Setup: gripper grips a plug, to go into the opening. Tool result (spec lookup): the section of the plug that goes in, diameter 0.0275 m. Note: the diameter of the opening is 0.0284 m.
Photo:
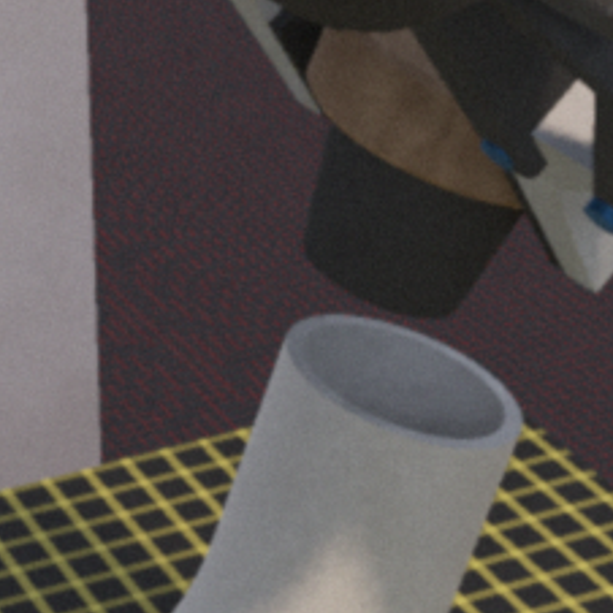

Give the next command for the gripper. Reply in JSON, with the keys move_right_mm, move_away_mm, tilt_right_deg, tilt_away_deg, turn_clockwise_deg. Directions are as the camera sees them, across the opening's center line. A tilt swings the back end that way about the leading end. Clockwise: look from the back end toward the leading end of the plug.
{"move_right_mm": 7.8, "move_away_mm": 0.1, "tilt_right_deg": -3, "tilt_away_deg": 2, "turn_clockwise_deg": 0}
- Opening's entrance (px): (403, 379)
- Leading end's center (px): (380, 270)
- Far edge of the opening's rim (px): (417, 340)
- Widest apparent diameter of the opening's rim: 216 px
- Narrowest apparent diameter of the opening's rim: 87 px
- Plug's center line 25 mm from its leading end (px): (452, 109)
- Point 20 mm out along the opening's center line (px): (452, 249)
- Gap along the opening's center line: 14 mm
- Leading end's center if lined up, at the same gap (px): (436, 291)
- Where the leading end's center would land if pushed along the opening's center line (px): (348, 357)
